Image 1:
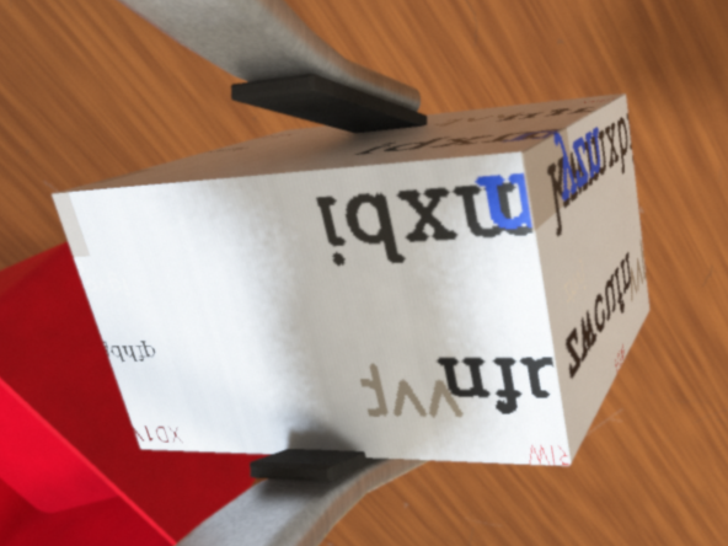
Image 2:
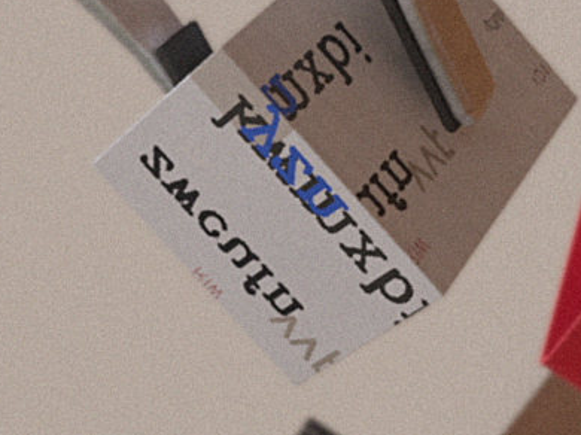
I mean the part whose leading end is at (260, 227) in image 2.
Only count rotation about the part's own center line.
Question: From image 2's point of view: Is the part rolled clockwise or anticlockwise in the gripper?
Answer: anticlockwise
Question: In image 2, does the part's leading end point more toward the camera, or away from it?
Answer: toward
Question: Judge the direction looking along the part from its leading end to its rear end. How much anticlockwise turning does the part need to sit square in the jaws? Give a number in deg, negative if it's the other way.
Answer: -18.1
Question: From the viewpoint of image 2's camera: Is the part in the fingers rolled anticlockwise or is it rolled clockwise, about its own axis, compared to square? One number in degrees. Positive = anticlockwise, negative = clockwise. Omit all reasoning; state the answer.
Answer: +18.1
